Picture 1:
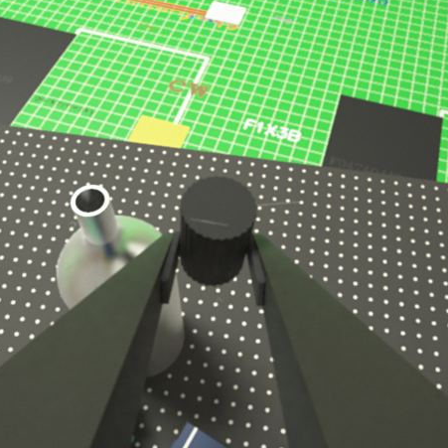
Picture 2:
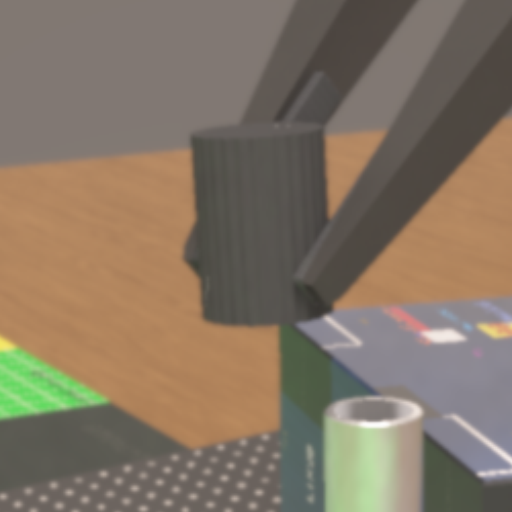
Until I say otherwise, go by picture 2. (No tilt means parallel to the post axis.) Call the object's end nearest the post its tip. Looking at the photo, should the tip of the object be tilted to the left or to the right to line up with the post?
To the left.
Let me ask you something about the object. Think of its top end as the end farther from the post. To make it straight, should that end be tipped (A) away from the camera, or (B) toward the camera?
B
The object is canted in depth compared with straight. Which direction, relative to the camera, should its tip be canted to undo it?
Away from the camera
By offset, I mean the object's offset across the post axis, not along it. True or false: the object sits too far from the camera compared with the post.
True
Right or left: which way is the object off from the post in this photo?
It's off to the left.
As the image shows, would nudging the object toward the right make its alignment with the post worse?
No
